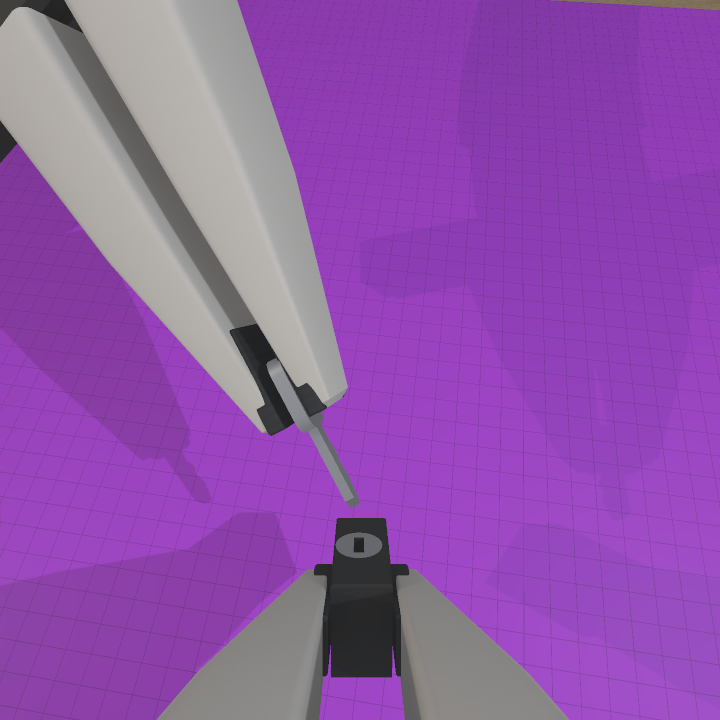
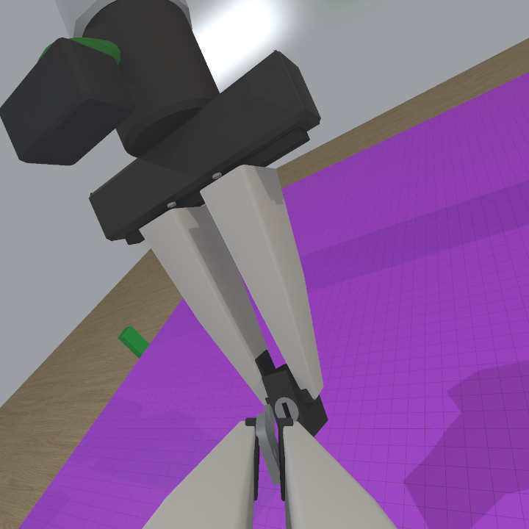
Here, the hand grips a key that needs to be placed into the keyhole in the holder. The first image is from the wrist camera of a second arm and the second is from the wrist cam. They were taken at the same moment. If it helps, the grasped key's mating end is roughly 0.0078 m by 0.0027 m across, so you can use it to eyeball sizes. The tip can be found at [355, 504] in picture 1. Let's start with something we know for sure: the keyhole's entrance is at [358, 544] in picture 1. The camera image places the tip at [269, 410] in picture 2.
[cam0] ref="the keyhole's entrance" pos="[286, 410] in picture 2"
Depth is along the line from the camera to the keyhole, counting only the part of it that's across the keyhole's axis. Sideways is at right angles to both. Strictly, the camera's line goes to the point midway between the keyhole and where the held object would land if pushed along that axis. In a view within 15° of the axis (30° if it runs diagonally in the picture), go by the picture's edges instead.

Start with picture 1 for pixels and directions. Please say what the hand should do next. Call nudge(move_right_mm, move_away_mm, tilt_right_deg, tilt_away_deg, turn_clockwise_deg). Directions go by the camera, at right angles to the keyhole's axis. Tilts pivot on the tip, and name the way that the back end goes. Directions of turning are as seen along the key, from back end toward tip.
nudge(0.9, 6.0, 28, -10, -1)
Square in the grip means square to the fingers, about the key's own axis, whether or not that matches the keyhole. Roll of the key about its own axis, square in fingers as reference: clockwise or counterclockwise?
Counterclockwise
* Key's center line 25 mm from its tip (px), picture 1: [314, 425]
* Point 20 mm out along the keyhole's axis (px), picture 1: [358, 481]
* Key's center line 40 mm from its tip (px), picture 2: [270, 452]
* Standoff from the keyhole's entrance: 15.7 mm
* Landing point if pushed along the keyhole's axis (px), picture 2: [284, 398]
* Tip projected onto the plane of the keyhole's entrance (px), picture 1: [355, 556]
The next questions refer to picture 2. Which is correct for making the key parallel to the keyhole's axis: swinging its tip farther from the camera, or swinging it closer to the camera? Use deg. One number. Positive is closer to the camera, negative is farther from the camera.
23
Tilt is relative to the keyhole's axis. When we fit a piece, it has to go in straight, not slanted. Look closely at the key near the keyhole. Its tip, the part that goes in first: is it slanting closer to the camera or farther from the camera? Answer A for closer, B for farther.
B
